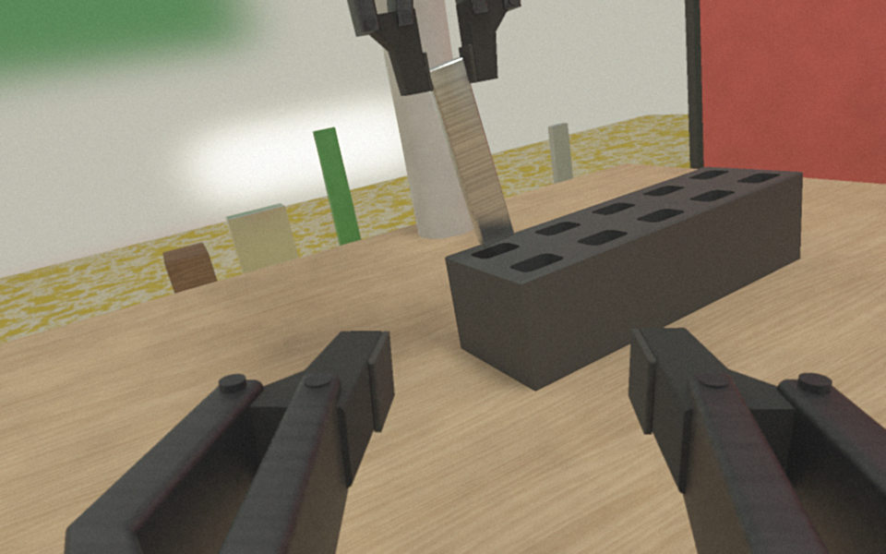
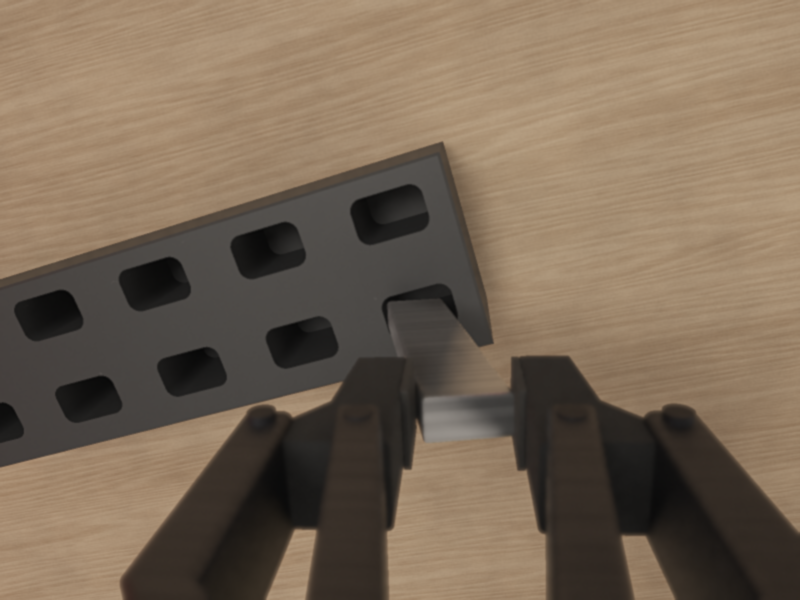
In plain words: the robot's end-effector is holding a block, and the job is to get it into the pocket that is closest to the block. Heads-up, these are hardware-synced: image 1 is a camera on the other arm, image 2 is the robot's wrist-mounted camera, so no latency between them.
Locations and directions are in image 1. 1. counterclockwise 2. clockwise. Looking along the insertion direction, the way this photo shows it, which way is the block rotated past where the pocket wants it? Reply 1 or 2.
2

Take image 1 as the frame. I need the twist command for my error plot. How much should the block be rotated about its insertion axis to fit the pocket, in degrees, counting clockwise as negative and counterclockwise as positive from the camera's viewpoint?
14°

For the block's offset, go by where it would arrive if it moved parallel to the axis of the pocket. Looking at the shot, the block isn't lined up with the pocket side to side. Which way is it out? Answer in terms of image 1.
Right

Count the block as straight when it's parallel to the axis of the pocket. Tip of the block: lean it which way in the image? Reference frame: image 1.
Left

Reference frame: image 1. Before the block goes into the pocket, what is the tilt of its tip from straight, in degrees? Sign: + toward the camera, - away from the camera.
-8°

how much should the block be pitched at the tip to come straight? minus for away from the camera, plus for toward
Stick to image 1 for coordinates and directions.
+8°

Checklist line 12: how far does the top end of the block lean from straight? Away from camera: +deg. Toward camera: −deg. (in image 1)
-8°

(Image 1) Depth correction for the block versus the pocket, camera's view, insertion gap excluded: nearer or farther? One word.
farther

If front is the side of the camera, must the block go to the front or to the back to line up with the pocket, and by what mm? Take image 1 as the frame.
To the back, 1.1 mm.

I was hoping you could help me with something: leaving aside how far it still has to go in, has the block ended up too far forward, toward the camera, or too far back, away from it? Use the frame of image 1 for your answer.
forward
